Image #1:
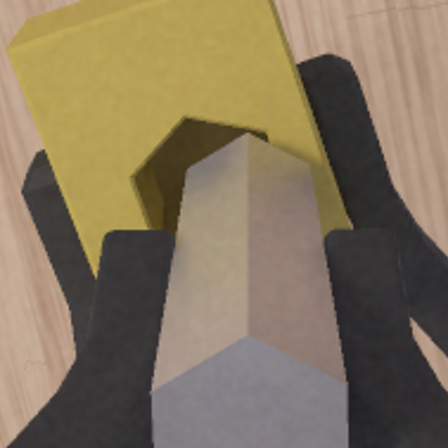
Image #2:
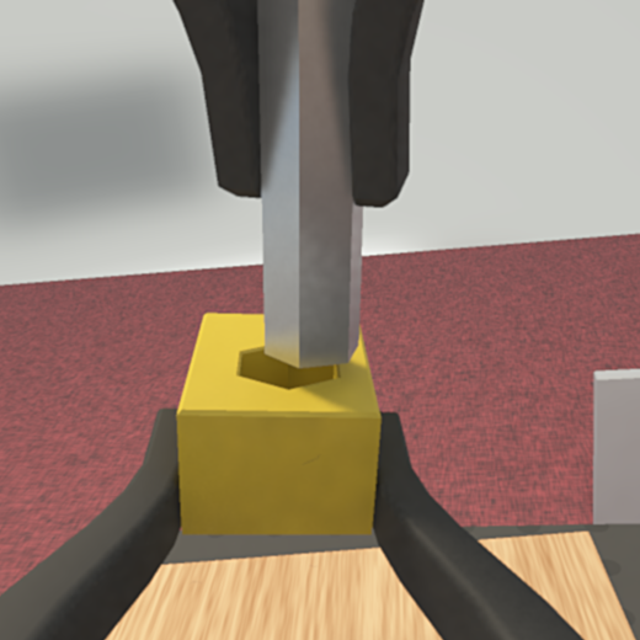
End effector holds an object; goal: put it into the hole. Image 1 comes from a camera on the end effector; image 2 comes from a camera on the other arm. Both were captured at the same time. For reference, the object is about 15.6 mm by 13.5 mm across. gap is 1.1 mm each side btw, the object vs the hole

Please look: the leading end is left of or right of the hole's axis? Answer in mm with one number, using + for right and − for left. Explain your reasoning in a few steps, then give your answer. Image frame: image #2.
Leading end at (312, 349), hole at (288, 363)
Gap along the axis ≈ 3.3 mm
Pushed straight in, it lands at (312, 367)
Its miss has a component of 23.4 px right
Scale that way ≈ 6.13 px/mm
Offset = 23.4 / 6.13 = 3.8 mm
So: +3.8

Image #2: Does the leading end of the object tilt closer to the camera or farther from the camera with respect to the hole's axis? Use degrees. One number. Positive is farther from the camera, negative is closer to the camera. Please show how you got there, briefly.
If it were straight, the object would be seen about 66° from end-on
It's seen about 68° from end-on
Its tail end leans 68 - 66 = 2° farther from the camera, so its leading end points closer to the camera
So: -2

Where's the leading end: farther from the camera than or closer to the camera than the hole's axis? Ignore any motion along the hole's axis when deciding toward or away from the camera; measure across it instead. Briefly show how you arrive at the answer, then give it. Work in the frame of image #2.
Image #2: leading end at (312, 349), hole at (288, 363)
Image #1: leading end at (250, 201), hole at (213, 192)
Let g be the gap along the axis, d the offset away from image #2's camera, and s the offset to the right in image #2
s ≈ 3.8 mm
In image #2 it looks 2.4 mm out along the axis: 0.91 g + 0.42 d - 0.01 s = 2.4
In image #1 it looks 1.1 mm out along the axis: 0.27 g - 0.93 d - 0.26 s = 1.1
Solving: g = 3.3 mm, d = -1.3 mm
So: closer

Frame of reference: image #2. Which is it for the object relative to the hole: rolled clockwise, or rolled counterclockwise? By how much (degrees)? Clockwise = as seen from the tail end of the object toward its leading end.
clockwise, 17°

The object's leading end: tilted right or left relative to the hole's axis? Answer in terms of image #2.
right

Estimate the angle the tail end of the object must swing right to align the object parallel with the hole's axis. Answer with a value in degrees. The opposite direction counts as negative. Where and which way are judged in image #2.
+2
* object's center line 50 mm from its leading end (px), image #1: (250, 373)
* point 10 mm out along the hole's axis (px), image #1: (214, 218)
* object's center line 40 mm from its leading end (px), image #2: (314, 84)
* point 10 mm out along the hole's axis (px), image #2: (290, 306)
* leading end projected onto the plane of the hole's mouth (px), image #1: (249, 193)
